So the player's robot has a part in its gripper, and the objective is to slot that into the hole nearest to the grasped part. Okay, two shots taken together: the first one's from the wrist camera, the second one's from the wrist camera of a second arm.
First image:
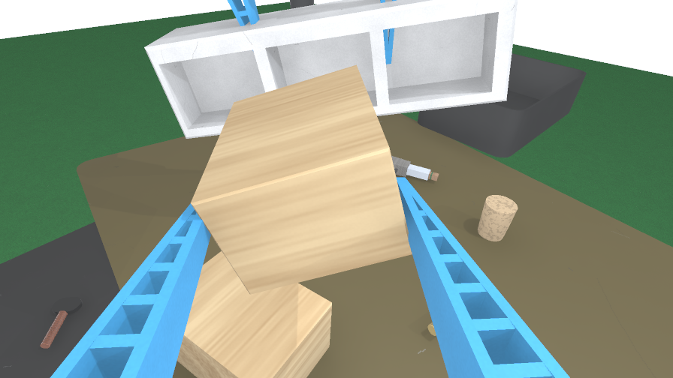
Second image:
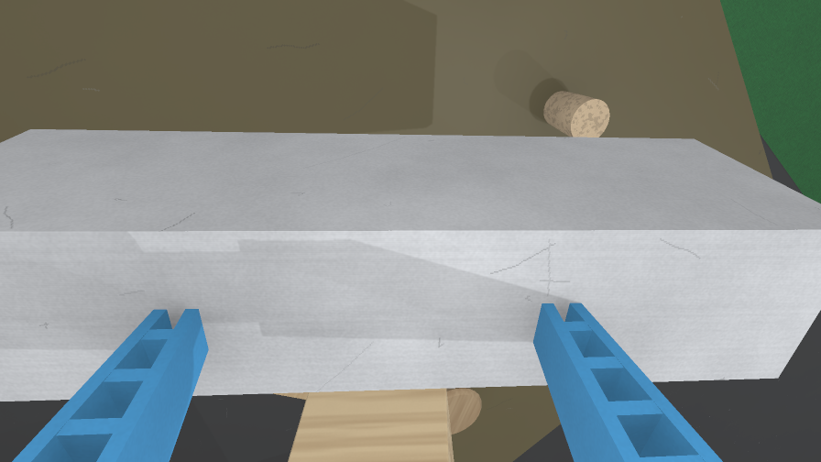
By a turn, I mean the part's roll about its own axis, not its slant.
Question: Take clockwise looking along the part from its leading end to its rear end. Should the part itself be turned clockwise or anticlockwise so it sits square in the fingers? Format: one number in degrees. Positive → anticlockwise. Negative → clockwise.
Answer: 17
